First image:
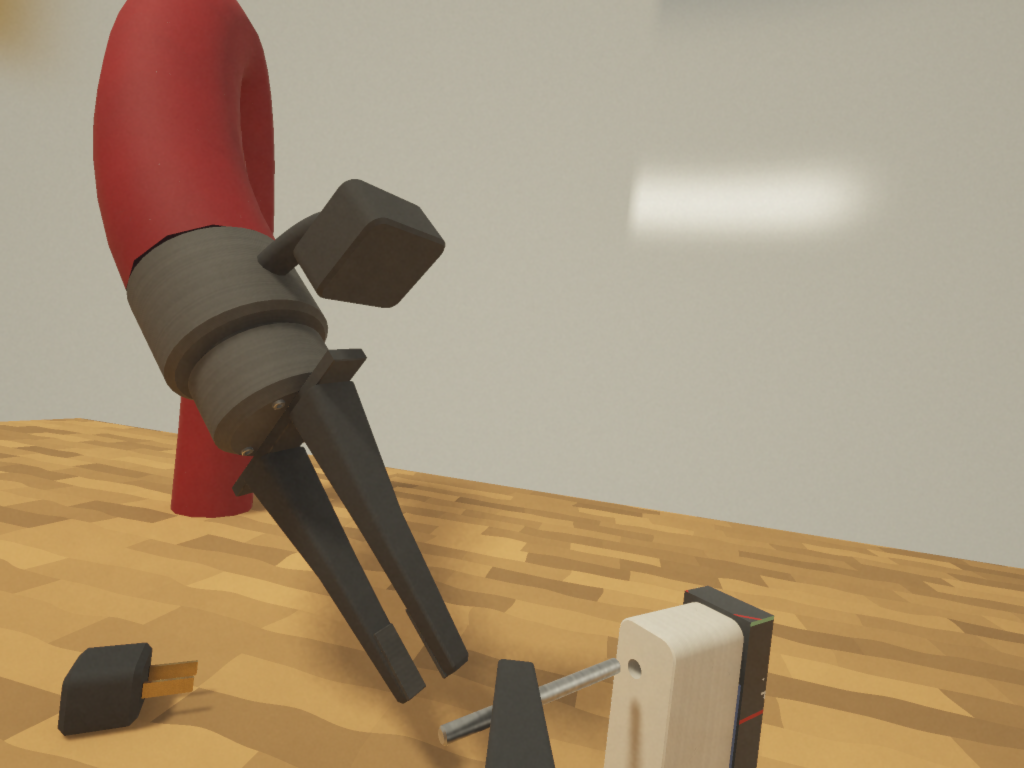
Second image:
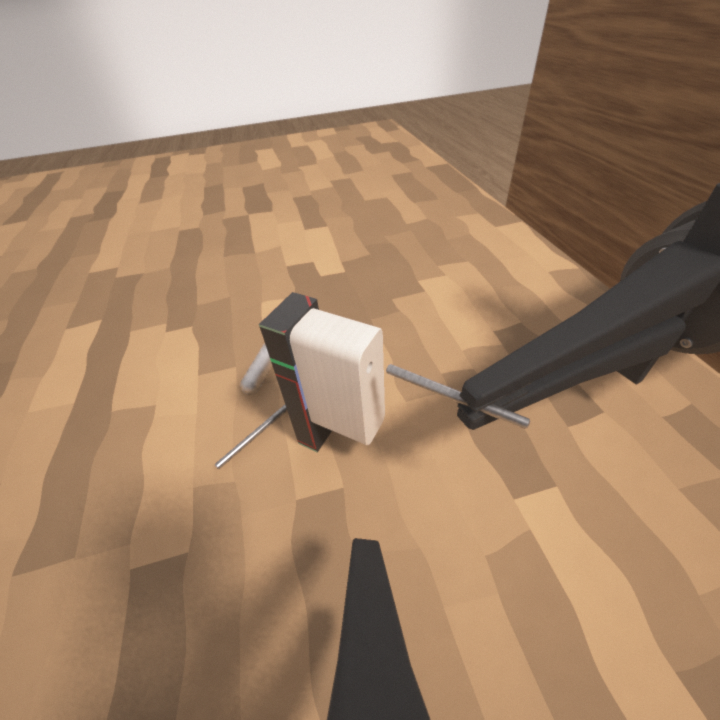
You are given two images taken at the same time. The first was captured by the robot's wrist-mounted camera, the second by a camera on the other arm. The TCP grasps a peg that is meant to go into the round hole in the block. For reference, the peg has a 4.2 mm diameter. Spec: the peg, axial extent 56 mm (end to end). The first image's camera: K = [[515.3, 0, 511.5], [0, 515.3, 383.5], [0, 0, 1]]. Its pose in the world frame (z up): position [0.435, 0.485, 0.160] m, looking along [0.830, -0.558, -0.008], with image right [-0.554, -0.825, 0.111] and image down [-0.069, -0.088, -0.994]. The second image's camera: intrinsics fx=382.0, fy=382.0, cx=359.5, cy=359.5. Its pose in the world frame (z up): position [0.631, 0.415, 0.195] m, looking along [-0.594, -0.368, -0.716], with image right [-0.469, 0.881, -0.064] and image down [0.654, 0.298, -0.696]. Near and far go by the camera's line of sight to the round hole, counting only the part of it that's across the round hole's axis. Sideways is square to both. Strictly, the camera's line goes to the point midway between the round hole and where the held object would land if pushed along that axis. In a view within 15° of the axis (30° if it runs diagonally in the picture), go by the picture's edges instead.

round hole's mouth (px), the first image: [634, 668]
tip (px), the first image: [616, 665]
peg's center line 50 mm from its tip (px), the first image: [464, 727]
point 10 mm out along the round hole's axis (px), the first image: [610, 676]
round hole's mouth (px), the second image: [369, 367]
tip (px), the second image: [387, 368]
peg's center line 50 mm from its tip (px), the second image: [511, 417]
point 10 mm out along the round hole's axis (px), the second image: [391, 375]
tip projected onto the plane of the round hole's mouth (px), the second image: [369, 362]
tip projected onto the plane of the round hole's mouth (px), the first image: [636, 659]
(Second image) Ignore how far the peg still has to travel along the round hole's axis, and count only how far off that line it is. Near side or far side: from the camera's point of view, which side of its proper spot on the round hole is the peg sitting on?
Near side
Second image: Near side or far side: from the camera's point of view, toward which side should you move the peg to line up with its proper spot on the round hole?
Far side
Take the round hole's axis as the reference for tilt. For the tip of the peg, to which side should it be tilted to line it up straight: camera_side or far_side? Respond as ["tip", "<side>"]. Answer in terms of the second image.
["tip", "far_side"]
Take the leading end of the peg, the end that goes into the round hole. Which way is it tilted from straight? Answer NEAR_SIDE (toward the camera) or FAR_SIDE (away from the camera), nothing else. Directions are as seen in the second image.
NEAR_SIDE
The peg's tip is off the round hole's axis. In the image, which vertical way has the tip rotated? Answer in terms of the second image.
Up
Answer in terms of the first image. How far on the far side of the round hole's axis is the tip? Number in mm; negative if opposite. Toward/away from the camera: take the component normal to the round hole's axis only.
-2.1
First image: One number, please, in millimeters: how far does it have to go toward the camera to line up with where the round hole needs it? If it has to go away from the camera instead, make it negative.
-2.1 mm
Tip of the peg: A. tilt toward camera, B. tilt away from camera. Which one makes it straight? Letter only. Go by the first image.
B
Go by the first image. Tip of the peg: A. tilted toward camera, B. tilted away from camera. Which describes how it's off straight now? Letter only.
A
